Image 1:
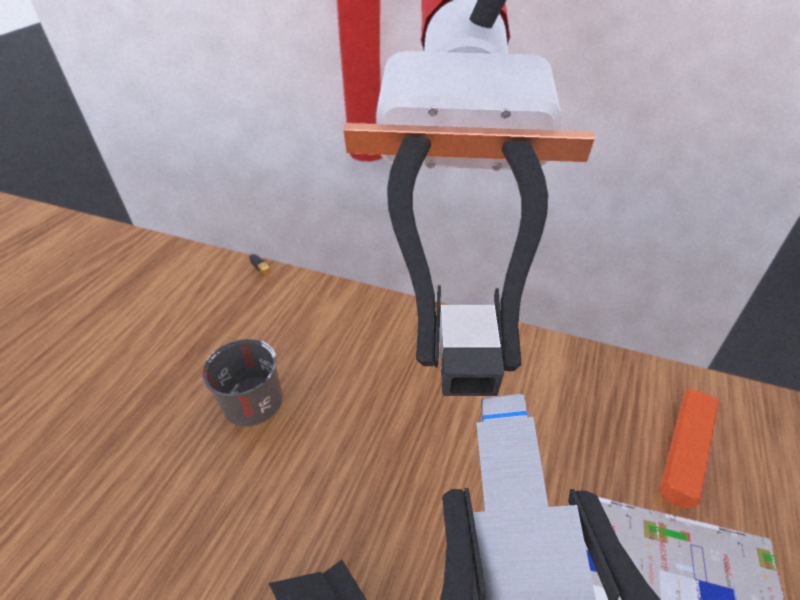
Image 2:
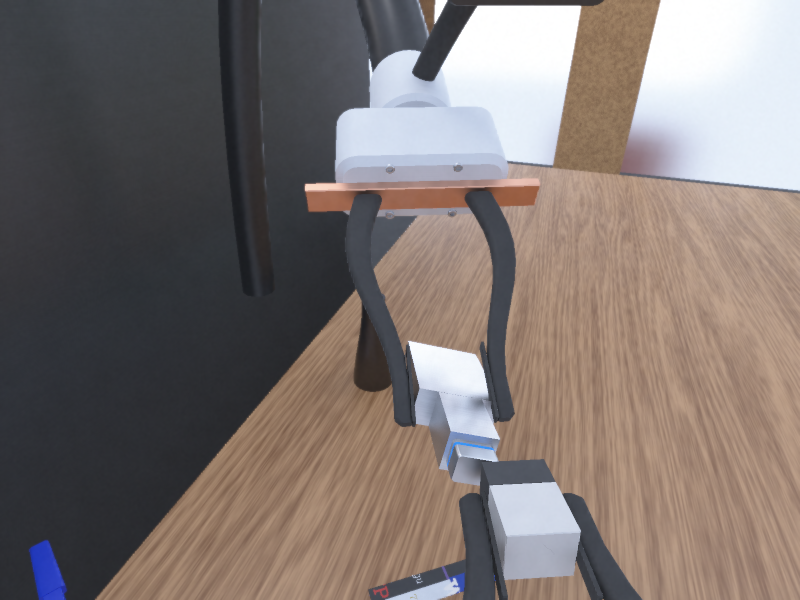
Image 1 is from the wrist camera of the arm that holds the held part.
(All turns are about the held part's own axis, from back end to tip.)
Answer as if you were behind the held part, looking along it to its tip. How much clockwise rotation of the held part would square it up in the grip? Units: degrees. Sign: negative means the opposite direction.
14.9

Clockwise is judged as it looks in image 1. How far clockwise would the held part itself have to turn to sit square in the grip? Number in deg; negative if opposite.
14.9

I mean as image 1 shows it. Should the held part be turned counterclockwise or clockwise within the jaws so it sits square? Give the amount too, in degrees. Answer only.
14.9° clockwise

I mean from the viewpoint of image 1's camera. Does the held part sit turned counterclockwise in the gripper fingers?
Yes
